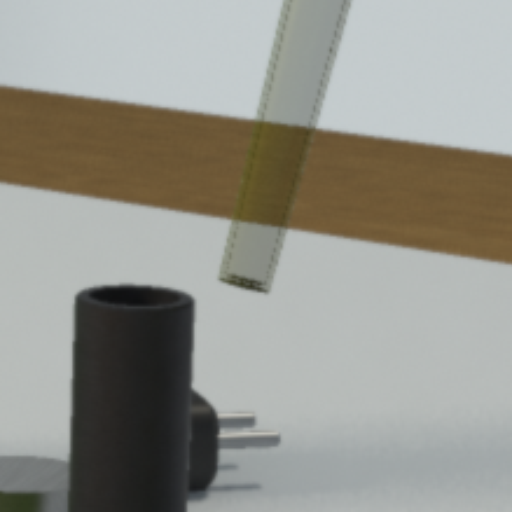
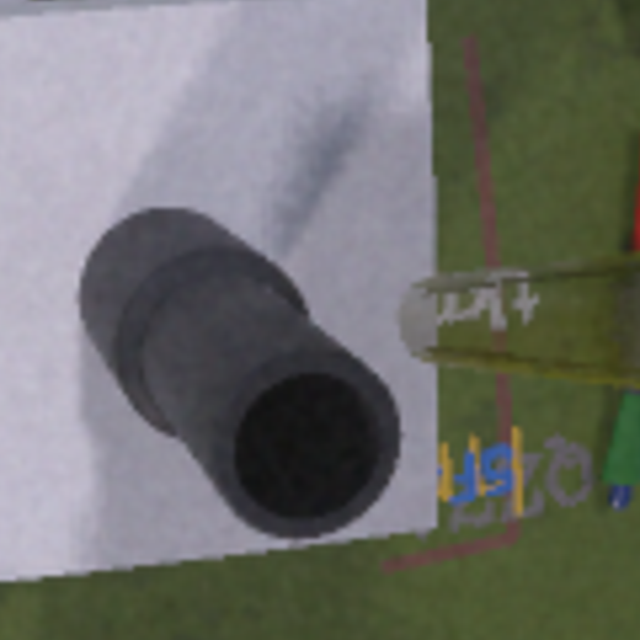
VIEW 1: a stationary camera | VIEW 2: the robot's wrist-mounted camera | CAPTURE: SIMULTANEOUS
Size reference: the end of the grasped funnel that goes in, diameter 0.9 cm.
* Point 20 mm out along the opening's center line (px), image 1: (140, 150)
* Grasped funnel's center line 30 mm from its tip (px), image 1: (299, 70)

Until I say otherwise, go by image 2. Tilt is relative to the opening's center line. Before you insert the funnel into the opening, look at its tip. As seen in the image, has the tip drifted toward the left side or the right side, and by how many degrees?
The left side, 4 degrees

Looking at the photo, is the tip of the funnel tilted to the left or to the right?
To the left.
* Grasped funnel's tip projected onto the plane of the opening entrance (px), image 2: (429, 313)
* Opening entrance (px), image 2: (308, 447)
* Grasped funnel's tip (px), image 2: (438, 320)

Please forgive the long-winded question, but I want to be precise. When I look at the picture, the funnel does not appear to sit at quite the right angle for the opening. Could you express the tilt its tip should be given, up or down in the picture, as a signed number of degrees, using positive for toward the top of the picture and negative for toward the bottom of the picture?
+13°

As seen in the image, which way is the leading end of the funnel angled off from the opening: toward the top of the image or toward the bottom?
bottom
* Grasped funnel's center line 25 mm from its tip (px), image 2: (592, 320)
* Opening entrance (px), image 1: (135, 296)
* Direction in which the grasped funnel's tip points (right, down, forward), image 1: [-0.25, 0.96, 0.10]
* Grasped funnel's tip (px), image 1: (243, 285)
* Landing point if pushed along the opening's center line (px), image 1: (243, 302)
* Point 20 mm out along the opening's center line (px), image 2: (385, 530)

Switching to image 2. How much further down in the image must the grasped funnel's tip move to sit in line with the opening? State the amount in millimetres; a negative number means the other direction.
+10.9

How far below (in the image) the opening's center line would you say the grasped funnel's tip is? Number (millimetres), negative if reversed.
-10.9

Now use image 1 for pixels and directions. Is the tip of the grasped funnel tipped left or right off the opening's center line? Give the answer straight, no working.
Left

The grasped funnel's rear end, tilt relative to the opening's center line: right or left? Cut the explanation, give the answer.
Right
